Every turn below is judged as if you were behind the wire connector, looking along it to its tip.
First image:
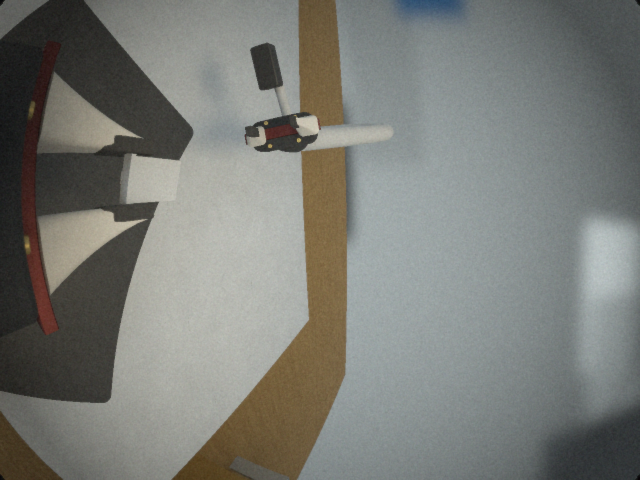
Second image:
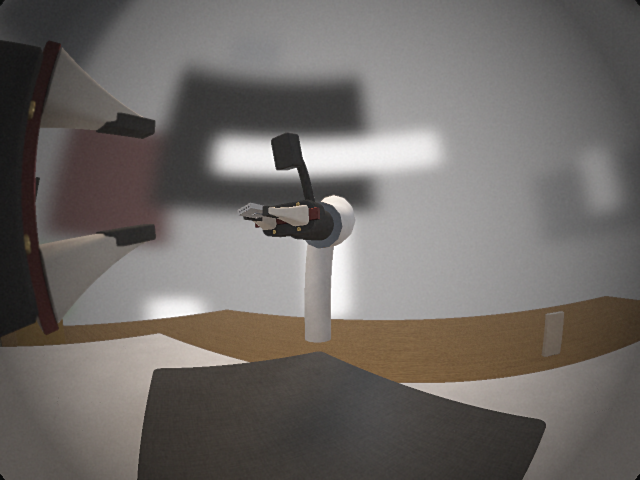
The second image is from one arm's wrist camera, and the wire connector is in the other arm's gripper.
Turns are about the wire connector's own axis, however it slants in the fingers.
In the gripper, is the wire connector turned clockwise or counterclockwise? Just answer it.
Clockwise
